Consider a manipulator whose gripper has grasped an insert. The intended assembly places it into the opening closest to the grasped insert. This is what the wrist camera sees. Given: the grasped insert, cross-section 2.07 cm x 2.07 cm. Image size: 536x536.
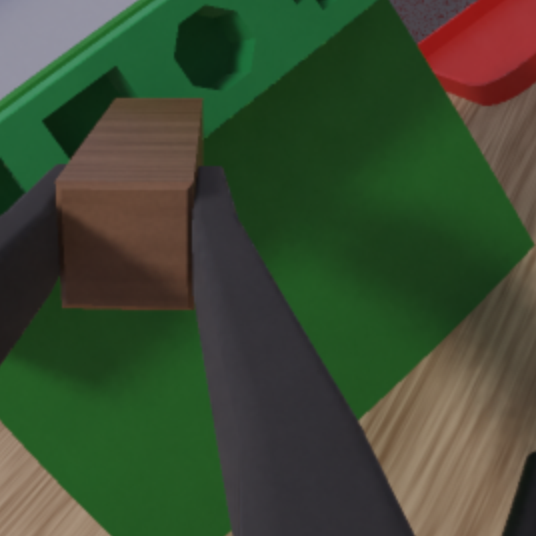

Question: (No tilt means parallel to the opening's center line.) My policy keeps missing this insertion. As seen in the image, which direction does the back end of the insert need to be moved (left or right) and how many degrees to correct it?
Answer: Right, 19.2 degrees

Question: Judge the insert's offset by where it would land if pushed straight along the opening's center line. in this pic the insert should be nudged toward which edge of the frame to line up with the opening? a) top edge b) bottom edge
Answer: a

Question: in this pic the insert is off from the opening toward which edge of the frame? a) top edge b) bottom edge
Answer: b

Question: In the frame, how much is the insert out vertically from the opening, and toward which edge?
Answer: 2 mm, toward the bottom edge

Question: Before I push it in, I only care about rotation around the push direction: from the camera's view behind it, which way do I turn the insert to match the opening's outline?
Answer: Counterclockwise

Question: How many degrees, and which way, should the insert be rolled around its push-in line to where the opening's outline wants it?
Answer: 34.7° counterclockwise.

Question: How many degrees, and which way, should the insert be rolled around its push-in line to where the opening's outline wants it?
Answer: 34.7° counterclockwise.

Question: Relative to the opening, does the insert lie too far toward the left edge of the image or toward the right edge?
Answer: It lies too far toward the right edge.

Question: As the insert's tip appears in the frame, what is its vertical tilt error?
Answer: Tip tilted up
